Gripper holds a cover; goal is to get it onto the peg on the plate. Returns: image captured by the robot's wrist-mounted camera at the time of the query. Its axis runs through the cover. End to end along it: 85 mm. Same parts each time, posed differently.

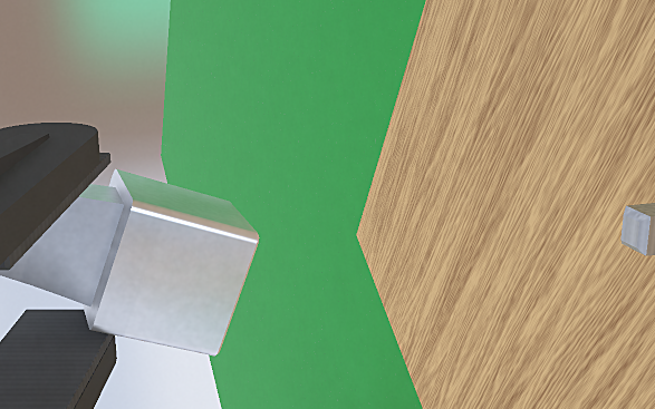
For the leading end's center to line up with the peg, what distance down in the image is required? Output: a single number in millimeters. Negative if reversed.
0.0
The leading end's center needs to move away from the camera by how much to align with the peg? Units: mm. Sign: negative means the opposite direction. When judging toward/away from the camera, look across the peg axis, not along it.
0.0
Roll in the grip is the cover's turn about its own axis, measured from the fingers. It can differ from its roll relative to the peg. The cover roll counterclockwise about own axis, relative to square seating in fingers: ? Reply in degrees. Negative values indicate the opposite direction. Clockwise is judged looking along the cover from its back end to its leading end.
0
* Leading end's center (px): [224, 275]
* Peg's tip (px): [630, 231]
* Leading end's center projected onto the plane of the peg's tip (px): [629, 231]
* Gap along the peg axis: 59.4 mm

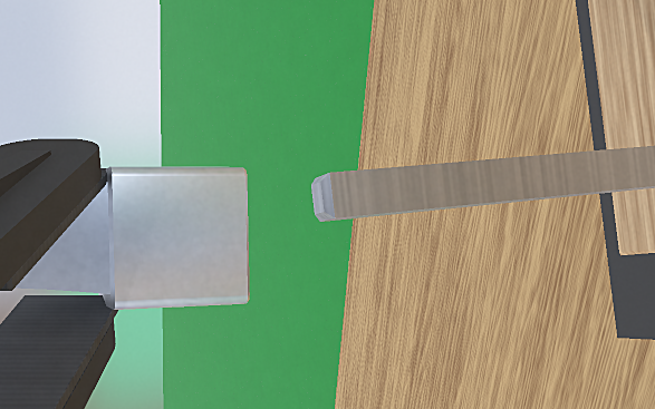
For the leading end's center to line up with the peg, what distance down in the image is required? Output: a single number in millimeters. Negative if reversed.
-3.6
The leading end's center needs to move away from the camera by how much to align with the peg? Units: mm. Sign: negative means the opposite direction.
+2.5
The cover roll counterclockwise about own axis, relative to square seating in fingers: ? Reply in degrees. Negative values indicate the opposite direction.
+17
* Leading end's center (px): [232, 235]
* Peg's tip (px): [317, 198]
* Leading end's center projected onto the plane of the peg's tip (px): [326, 225]
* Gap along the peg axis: 12.4 mm

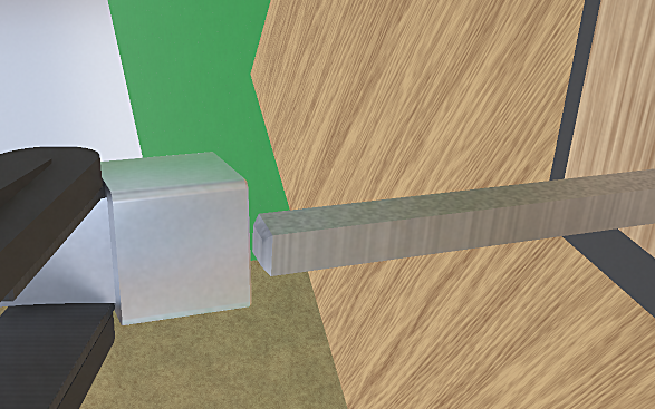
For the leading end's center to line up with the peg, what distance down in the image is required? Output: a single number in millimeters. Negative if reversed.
+2.7
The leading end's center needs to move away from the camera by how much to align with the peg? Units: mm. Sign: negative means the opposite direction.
+1.2
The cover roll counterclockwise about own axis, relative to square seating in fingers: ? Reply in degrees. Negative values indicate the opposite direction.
0
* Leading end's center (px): [232, 226]
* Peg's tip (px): [257, 245]
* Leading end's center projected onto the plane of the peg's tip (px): [257, 223]
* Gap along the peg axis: 3.2 mm

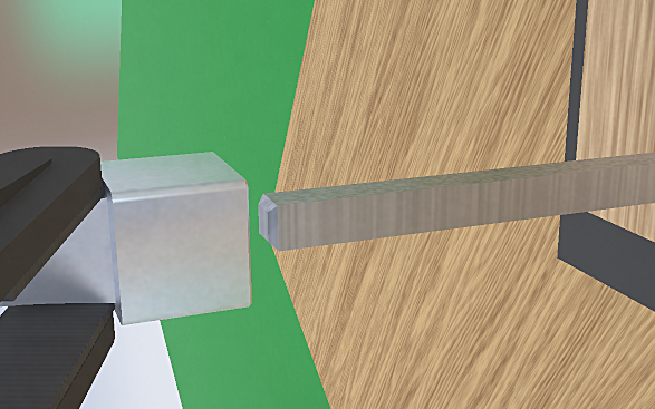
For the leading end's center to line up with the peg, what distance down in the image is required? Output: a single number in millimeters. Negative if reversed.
0.0
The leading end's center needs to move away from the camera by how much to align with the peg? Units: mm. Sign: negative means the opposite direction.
0.0
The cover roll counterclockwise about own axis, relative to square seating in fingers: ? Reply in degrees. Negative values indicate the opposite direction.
0
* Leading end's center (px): [232, 226]
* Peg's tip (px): [263, 222]
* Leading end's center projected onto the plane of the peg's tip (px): [263, 222]
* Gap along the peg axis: 4.0 mm

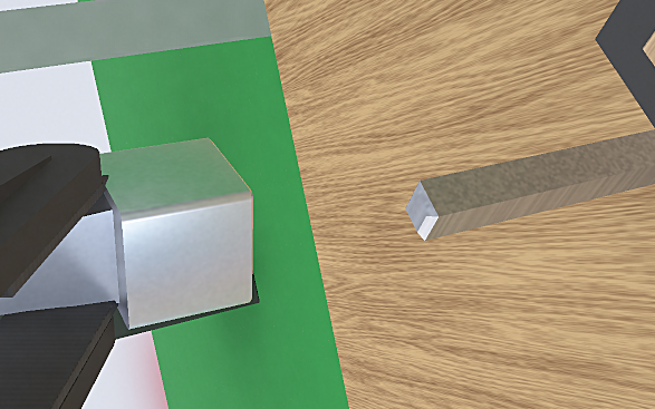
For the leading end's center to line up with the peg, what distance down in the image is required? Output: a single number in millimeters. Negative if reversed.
+4.4
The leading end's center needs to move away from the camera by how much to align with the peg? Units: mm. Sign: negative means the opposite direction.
-3.1
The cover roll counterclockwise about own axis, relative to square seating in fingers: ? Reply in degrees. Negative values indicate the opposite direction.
-13
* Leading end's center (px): [230, 218]
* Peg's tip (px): [415, 212]
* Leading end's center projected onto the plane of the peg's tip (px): [397, 182]
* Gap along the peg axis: 24.0 mm

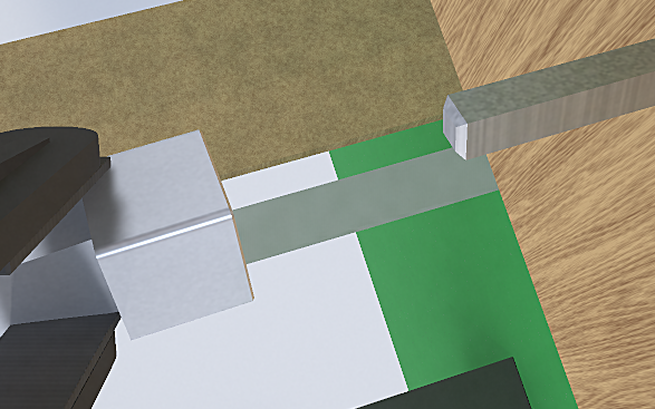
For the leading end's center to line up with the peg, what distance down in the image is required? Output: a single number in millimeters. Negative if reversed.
-2.7
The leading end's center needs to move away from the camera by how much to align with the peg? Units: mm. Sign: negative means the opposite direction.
-2.8
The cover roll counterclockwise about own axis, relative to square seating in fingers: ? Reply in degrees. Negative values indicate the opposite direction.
-26
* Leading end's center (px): [228, 215]
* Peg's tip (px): [449, 129]
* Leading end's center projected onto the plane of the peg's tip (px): [448, 152]
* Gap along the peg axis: 28.5 mm

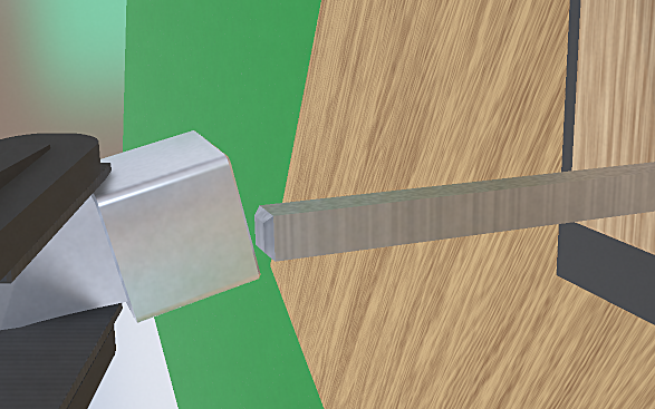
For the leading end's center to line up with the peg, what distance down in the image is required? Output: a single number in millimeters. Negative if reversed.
+4.4
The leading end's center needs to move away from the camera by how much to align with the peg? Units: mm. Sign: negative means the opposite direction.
+1.8
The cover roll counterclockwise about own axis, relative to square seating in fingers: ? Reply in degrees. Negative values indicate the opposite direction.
0
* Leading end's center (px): [227, 201]
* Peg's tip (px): [259, 234]
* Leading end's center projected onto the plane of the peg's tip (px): [259, 198]
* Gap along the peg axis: 4.1 mm

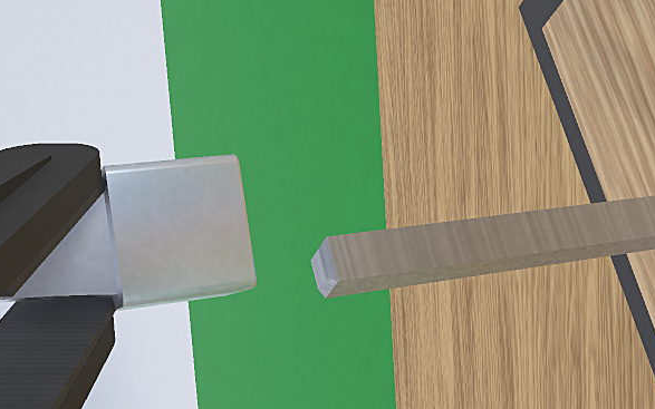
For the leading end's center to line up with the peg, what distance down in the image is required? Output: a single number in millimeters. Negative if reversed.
+6.3
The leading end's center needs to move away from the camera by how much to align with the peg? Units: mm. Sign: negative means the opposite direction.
-4.5
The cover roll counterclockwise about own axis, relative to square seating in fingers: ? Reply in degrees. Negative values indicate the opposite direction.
+24
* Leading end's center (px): [232, 227]
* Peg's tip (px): [318, 269]
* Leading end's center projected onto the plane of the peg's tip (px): [300, 219]
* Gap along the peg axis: 8.9 mm
